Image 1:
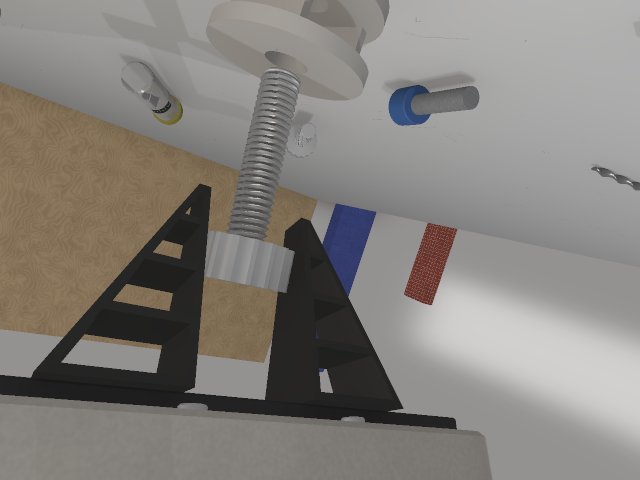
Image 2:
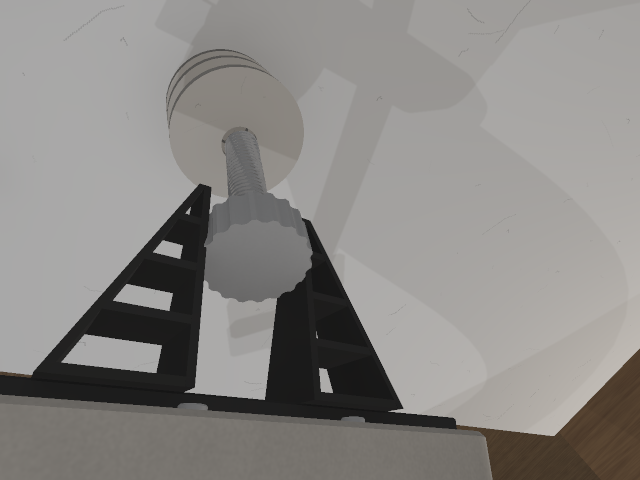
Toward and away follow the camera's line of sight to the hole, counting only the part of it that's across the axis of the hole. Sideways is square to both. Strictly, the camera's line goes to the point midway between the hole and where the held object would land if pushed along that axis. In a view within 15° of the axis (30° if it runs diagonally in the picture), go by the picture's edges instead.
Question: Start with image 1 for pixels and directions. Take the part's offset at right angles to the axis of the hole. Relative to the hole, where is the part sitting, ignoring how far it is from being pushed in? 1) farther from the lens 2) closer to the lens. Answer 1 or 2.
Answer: 1
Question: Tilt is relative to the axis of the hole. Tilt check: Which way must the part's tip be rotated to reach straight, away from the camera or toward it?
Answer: The tip must be rotated 10.5° toward the camera.
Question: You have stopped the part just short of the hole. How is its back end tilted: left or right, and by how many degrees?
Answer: Right, 4.9°
